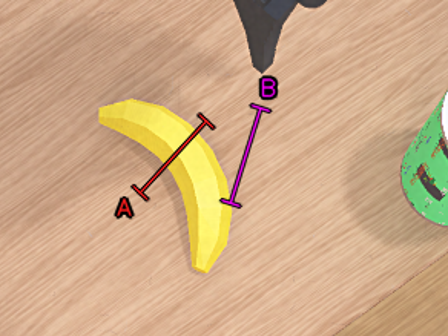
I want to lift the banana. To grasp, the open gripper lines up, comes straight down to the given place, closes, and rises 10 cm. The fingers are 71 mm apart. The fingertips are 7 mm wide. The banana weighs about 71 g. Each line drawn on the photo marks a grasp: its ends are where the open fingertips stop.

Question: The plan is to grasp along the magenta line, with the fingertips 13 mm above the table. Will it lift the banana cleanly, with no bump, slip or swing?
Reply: No
